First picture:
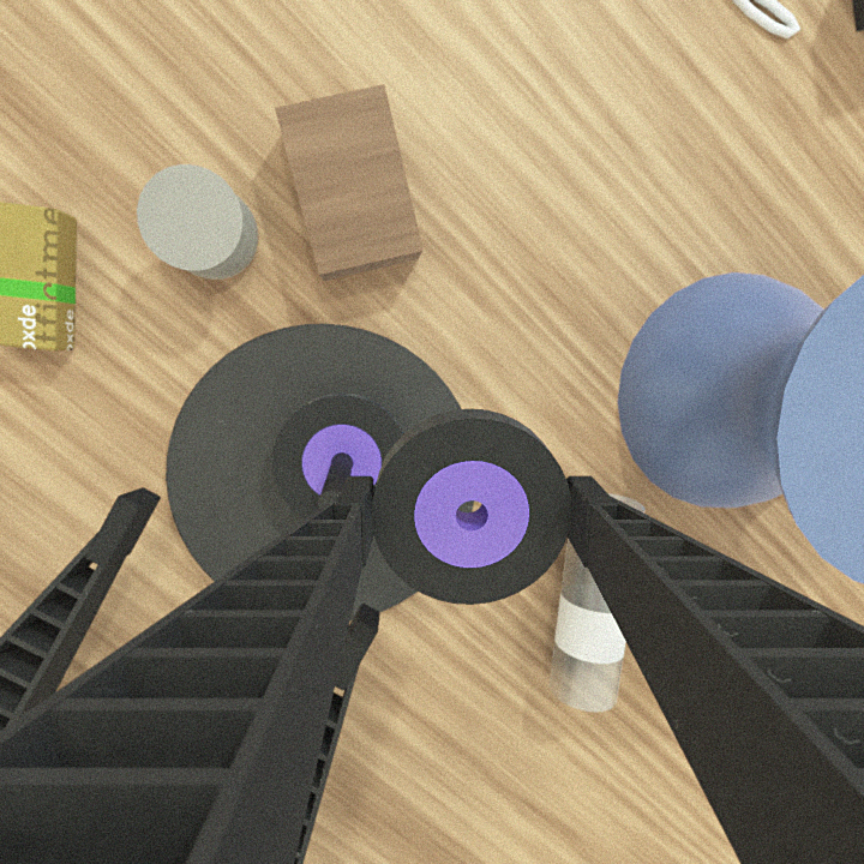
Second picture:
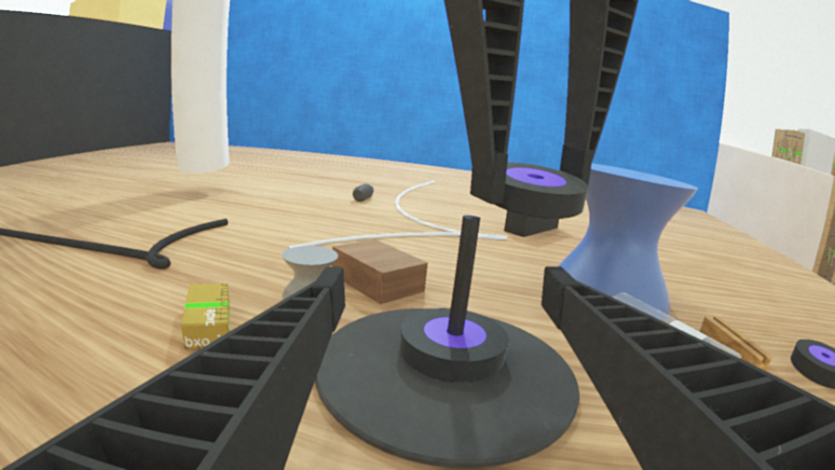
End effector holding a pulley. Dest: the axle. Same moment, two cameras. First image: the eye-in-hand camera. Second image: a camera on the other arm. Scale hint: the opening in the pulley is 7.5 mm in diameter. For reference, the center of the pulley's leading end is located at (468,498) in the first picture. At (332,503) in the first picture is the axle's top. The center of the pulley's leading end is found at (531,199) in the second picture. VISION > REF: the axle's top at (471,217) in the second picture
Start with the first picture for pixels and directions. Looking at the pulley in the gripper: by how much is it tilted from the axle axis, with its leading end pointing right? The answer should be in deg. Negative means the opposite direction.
6
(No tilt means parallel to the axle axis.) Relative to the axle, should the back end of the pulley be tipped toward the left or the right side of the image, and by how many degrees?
Toward the right side, 6 degrees
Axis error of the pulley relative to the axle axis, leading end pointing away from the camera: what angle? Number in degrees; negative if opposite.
-5
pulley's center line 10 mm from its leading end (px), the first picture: (471,514)
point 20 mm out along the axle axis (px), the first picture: (326,528)
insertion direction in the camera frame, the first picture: [-0.10, -0.15, 0.98]
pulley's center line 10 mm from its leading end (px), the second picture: (535,177)
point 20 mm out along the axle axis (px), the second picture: (478,165)
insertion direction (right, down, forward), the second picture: [-0.10, 0.96, 0.27]
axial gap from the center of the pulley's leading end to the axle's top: 0.63 cm
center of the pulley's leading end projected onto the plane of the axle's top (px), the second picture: (529,213)
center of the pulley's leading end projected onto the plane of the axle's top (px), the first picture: (464,492)
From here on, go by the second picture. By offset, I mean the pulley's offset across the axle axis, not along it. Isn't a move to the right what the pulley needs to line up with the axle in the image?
No
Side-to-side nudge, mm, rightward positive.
-23.5 mm
